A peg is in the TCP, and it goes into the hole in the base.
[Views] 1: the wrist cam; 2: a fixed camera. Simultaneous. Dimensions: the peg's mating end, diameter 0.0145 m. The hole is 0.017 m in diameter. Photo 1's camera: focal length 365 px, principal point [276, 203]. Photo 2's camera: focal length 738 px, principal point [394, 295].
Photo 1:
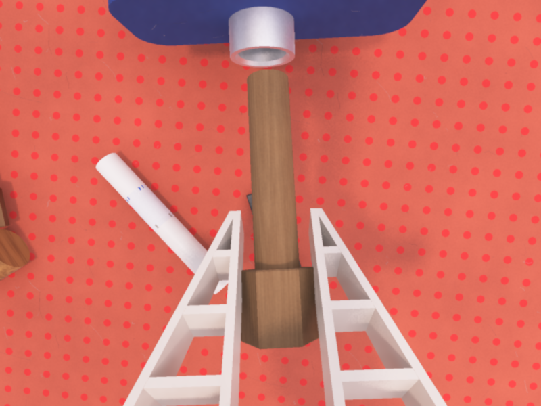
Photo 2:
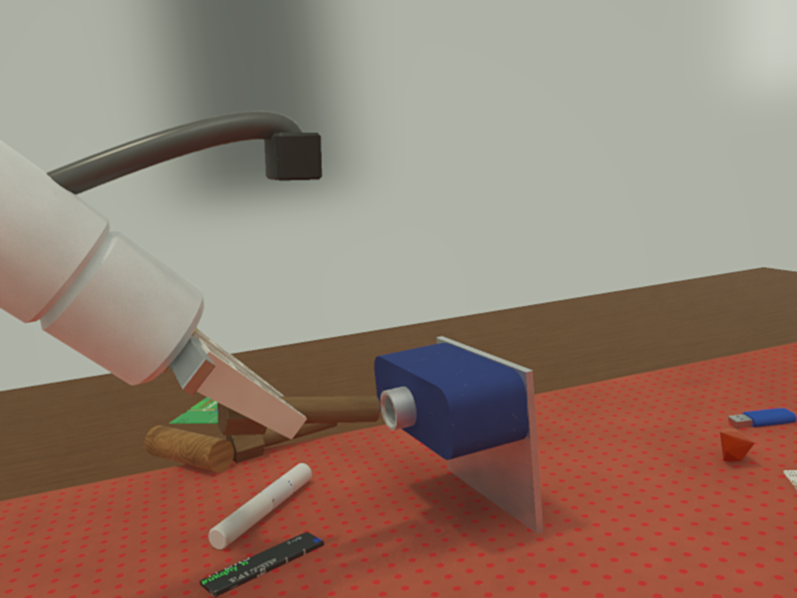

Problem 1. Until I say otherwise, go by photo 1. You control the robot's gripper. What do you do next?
Tilt the peg's tail end 13 degrees away from the camera, pivoting on its leading end. Move the peg 1.5 mm left and 3.6 mm away from the camera. Then push it straight in.
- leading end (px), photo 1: [267, 79]
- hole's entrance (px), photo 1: [262, 57]
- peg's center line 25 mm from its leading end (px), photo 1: [271, 148]
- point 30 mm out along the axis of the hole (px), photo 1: [265, 142]
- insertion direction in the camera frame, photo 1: [-0.03, -1.00, -0.07]
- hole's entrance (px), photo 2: [388, 410]
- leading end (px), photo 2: [374, 408]
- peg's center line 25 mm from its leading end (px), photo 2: [334, 409]
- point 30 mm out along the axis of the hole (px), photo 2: [339, 422]
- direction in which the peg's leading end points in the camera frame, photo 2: [0.90, 0.05, 0.44]
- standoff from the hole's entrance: 8.8 mm
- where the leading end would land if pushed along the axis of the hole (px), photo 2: [389, 405]
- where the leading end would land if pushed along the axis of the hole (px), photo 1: [266, 54]
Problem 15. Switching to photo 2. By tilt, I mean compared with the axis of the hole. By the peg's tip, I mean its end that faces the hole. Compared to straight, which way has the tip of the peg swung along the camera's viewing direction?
Away from the camera
